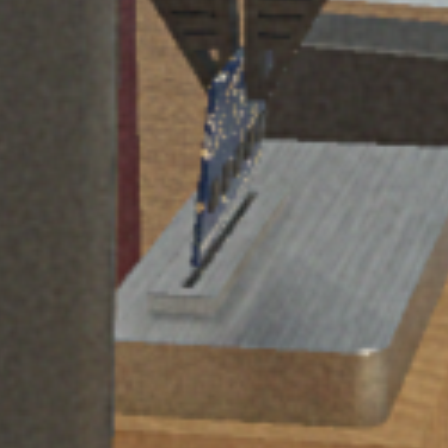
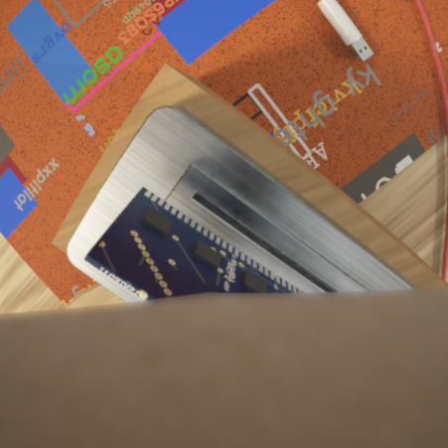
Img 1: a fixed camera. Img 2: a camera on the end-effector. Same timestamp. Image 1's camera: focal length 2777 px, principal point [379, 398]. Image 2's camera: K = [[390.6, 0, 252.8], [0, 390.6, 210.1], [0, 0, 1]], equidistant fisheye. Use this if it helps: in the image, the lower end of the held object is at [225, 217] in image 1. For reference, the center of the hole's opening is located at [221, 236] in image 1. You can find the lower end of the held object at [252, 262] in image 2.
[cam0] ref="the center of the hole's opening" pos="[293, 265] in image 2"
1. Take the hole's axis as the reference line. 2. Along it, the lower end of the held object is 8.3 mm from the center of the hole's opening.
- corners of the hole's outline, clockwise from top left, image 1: [248, 192], [257, 192], [192, 285], [181, 285]
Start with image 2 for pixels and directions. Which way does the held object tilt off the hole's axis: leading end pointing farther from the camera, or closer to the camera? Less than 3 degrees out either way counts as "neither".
closer
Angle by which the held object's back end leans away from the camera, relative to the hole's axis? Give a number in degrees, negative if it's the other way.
5
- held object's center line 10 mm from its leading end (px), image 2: [252, 281]
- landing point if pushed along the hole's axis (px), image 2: [251, 250]
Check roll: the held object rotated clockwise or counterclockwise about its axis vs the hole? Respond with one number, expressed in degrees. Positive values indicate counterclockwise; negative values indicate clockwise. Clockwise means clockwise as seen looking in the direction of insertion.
1
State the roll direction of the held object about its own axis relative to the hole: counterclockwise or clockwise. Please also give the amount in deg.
counterclockwise, 1 degree
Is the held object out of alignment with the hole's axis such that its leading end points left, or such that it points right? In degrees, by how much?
right, 5 degrees
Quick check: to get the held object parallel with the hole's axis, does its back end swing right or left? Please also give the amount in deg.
right, 5 degrees
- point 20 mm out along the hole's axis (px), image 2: [304, 297]
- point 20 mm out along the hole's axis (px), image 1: [220, 147]
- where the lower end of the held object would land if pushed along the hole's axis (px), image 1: [226, 254]
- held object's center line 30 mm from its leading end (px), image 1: [240, 81]
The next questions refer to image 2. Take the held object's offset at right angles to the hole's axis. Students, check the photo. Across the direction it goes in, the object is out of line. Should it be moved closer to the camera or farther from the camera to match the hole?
Farther
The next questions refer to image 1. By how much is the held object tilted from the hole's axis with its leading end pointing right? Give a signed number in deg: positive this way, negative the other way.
-7
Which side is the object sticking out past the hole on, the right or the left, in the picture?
right
